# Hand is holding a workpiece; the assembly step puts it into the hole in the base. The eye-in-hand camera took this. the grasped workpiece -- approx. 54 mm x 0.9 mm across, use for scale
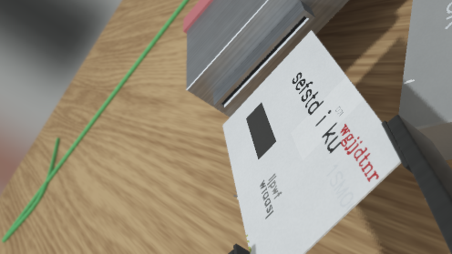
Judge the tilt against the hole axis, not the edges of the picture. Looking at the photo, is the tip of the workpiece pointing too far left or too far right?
It's pointing too far left.

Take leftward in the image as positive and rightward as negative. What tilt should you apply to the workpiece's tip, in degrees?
-5°

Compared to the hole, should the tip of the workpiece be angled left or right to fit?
Right.

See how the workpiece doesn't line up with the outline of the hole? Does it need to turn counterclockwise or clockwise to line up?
counterclockwise

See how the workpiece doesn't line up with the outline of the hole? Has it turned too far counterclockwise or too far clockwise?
clockwise

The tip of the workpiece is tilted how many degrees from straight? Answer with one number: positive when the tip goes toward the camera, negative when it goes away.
-6°
